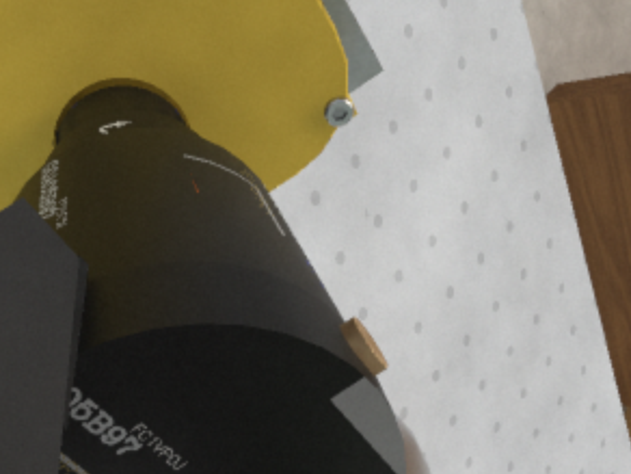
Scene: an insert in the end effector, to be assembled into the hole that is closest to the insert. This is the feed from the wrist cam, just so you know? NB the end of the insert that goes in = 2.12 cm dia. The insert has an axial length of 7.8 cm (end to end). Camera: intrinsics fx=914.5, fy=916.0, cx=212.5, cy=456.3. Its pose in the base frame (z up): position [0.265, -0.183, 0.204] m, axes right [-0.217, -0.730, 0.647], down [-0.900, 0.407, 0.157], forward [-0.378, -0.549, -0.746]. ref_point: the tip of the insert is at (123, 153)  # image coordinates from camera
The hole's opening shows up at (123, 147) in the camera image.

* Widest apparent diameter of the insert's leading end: 131 px
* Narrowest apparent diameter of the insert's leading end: 126 px
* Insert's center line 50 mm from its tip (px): (157, 338)
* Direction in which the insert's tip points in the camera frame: [-0.15, -0.66, 0.73]
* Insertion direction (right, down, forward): [-0.07, -0.70, 0.71]
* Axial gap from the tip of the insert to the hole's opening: 1.0 mm
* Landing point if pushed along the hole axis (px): (123, 150)
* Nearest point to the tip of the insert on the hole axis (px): (123, 150)

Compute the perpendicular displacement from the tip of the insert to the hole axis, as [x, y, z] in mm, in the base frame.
[0.3, 0.0, 0.2]

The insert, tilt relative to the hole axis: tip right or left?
Left

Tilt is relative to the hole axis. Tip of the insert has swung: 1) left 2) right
1

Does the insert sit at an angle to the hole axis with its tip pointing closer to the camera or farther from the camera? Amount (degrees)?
Farther, 3°

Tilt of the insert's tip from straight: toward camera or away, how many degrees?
Away, 3°

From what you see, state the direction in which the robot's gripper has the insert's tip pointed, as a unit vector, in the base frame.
[0.35, -0.56, -0.75]

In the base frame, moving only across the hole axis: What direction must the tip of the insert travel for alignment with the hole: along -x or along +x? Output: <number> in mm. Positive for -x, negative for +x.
-0.3
